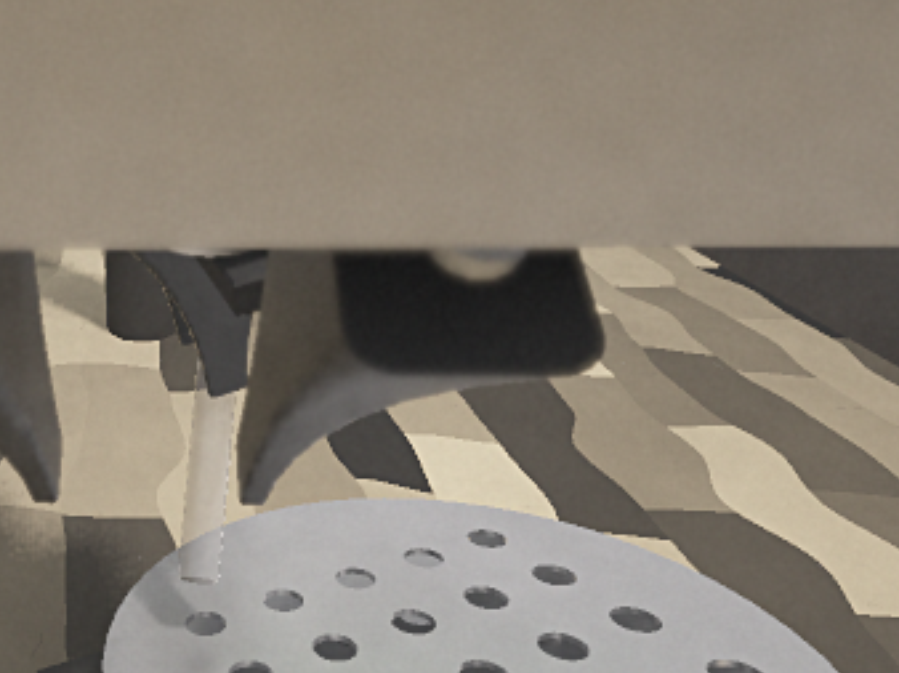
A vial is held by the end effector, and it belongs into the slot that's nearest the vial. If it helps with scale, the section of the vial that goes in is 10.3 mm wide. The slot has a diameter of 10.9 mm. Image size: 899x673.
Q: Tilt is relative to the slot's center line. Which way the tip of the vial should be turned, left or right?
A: It should be turned to the right.

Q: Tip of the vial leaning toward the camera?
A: Yes

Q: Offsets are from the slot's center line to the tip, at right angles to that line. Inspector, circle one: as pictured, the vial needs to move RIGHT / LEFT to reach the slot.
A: Right

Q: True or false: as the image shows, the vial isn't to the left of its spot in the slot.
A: False

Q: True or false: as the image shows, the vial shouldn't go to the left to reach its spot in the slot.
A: True
